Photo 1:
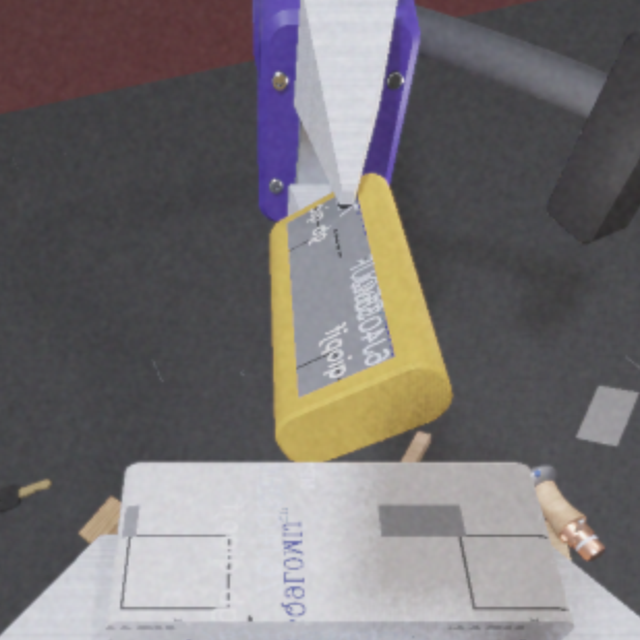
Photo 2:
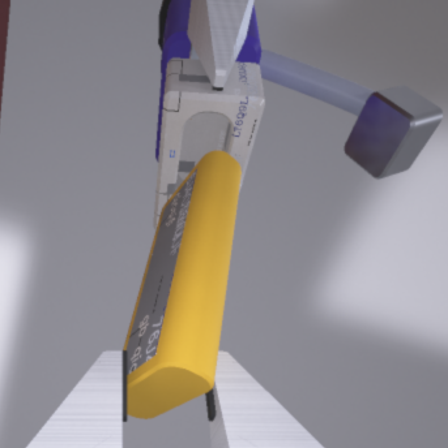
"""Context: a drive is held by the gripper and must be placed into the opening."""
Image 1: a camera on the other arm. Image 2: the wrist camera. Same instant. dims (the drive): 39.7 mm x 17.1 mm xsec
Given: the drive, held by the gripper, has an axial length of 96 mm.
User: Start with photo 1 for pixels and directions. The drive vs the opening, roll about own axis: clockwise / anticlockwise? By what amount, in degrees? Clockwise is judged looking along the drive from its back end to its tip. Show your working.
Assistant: Across its tip, its midline runs from [284, 450] to [446, 386]
Matched to the opening, that would run from [276, 419] to [446, 420]
So it's rolled about 28° clockwise
So: 28° clockwise

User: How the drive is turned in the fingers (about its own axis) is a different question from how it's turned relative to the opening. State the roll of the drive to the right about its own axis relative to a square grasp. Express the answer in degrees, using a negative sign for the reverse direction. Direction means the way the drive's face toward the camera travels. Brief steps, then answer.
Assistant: Across its tip, its midline runs from [284, 450] to [446, 386]
Square in the fingers, that would run from [276, 419] to [446, 420]
So it's rolled about 29° to the left
So: -29

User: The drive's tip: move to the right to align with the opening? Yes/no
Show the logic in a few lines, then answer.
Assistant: Tip at [361, 420], opening at [345, 525]
Gap along the axis ≈ 29.8 mm
Pushed straight in, it lands at [374, 531]
Its miss has a component of 28.6 px to the right
Scale that way ≈ 5.13 px/mm
Offset = 28.6 / 5.13 = 5.6 mm
So: no

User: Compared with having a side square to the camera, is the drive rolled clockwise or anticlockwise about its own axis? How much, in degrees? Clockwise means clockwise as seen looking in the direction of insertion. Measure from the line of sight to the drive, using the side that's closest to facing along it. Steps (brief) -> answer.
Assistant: Across its tip, its midline runs from [284, 450] to [446, 386]
Square to the camera, that would run from [278, 436] to [449, 402]
So it's rolled about 13° clockwise
So: 13° clockwise

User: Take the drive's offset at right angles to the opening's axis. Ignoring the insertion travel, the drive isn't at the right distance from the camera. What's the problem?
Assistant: It's too far from the camera.

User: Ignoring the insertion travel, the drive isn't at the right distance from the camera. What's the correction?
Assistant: Bring it closer to the camera.

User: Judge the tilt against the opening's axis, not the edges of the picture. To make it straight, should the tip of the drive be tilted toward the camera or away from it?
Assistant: The tip should be tilted 7° away from the camera.

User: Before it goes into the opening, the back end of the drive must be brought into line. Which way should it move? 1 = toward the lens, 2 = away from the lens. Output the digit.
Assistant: 1

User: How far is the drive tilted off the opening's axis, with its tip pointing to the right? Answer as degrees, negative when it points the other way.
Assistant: +1
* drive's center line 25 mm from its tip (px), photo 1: [350, 354]
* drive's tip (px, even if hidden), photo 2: [198, 193]
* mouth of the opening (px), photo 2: [201, 165]
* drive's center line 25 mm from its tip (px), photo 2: [190, 234]
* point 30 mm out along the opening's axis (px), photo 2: [201, 207]
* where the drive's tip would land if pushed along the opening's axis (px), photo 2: [199, 151]
